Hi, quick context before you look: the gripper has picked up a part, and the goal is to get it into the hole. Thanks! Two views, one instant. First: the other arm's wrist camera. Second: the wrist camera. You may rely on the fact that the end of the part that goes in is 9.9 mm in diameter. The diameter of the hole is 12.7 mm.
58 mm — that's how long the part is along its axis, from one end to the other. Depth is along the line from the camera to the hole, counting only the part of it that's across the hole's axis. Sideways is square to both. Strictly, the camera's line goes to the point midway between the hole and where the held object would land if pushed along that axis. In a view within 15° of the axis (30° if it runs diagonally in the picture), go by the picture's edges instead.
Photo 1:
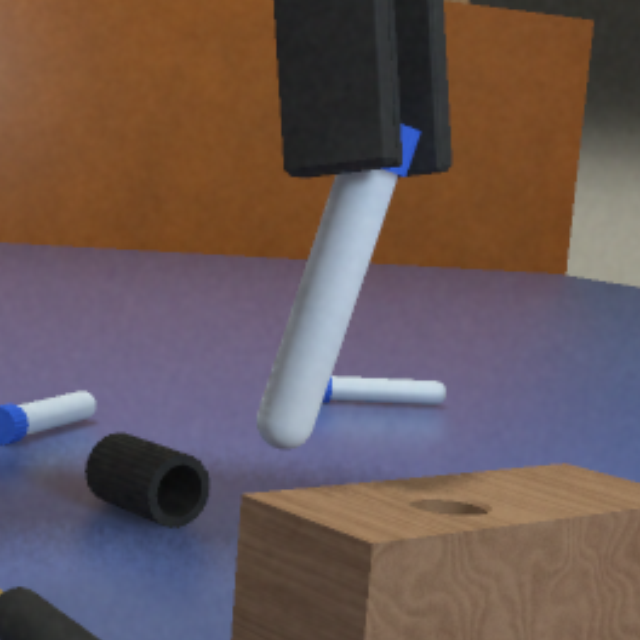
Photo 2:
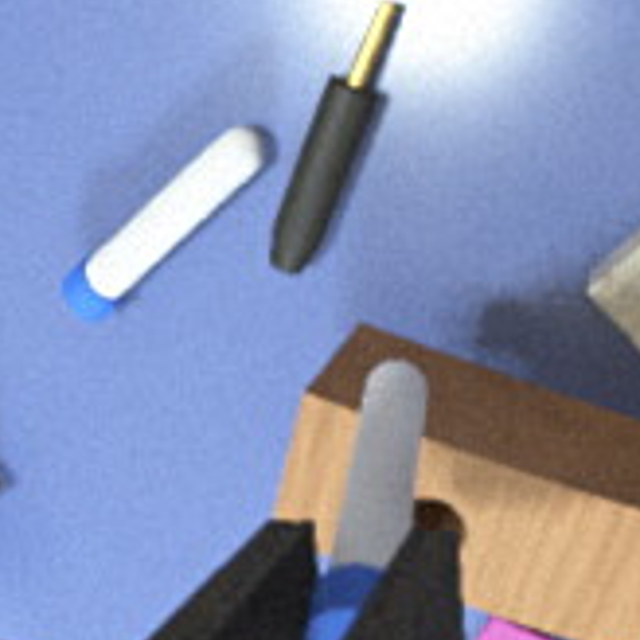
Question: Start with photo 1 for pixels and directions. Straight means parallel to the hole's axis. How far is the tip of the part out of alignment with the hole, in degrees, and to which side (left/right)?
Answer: 14 degrees, left
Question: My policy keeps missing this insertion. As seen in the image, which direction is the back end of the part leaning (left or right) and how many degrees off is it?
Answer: Right, 14 degrees
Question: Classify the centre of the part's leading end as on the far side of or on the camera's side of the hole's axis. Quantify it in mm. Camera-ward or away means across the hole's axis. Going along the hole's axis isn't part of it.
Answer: Far side, 13.6 mm
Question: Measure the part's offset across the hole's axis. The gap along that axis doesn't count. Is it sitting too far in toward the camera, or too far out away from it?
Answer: Too far out away from it
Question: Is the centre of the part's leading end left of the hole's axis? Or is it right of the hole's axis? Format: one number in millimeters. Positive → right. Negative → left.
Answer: -29.2
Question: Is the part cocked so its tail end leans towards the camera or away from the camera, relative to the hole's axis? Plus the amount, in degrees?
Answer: 0 deg
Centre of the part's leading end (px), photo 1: [276, 447]
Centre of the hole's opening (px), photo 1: [448, 504]
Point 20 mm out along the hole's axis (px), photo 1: [460, 381]
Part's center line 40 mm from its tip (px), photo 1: [350, 223]
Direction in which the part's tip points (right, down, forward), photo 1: [-0.31, 0.93, 0.18]
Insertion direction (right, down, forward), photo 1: [-0.08, 0.98, 0.16]
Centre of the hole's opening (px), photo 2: [430, 529]
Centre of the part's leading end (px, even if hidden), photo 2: [399, 373]
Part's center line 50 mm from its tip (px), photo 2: [362, 596]
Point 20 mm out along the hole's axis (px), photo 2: [407, 590]
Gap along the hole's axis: 4.3 mm
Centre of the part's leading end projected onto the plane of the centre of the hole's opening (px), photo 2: [405, 364]
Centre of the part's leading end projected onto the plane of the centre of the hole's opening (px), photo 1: [274, 471]
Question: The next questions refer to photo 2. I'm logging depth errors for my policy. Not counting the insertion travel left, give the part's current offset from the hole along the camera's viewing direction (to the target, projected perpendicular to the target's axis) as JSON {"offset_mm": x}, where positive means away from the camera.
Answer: {"offset_mm": -27.8}
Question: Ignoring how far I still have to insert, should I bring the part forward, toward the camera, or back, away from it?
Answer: I should bring it back.
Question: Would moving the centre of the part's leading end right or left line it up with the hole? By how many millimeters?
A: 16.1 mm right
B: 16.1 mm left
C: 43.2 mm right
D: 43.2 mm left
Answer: A
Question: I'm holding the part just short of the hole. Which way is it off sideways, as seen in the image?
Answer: Left.
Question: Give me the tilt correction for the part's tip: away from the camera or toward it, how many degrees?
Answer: Away from the camera, 8°
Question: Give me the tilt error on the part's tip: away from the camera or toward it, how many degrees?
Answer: Toward the camera, 8°
